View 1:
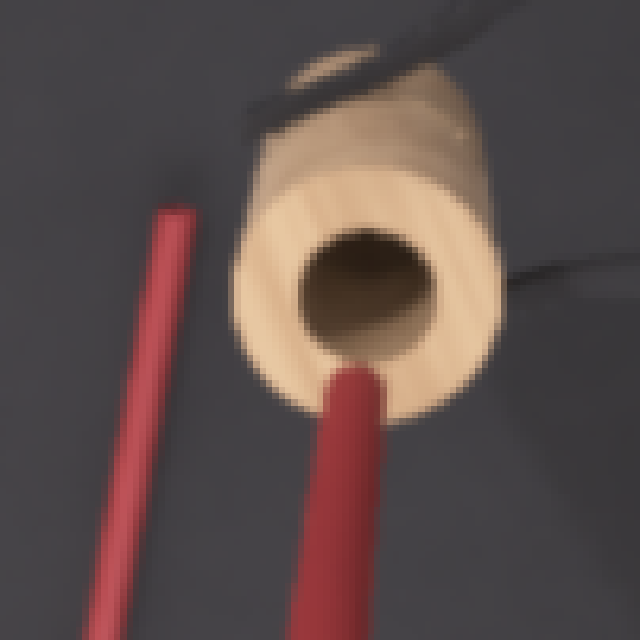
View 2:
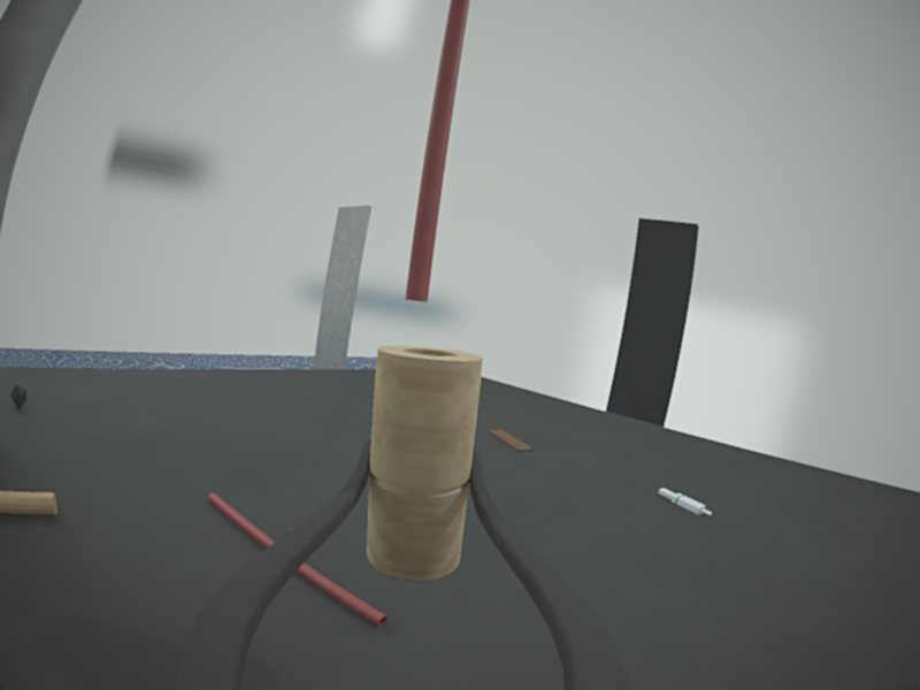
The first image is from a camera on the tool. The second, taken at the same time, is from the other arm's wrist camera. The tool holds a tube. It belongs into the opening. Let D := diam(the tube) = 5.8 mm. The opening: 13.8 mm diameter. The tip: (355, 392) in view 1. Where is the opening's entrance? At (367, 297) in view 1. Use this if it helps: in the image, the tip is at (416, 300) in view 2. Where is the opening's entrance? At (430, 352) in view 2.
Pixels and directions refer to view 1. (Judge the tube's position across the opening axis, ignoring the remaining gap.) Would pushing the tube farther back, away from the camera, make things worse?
Yes
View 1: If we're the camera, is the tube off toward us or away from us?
away from us
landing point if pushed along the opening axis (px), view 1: (357, 350)
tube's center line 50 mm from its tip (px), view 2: (441, 117)
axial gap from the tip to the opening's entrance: 0.0123 m
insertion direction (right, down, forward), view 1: [-0.03, -0.38, 0.93]
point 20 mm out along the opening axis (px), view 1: (364, 363)
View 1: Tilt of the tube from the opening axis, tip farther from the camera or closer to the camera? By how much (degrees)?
farther, 0.9 degrees
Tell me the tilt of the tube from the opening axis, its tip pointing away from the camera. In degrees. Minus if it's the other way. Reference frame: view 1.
0.9
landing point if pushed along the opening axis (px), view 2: (411, 349)
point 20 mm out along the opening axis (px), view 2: (438, 271)
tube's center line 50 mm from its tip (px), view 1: (331, 608)
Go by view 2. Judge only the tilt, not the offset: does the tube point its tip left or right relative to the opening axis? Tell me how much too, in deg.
left, 1.3 degrees
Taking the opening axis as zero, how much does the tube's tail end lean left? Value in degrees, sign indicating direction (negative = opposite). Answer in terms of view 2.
-1.3
